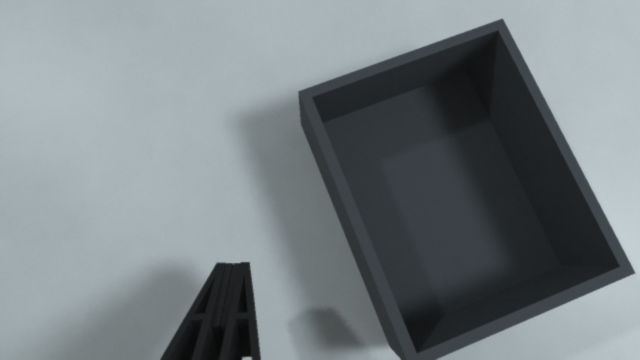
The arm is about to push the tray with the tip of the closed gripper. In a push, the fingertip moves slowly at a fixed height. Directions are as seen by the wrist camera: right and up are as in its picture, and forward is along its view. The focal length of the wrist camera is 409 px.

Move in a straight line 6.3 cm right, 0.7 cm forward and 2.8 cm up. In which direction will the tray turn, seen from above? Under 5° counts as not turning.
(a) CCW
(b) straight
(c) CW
b

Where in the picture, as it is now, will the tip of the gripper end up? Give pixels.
[409, 197]
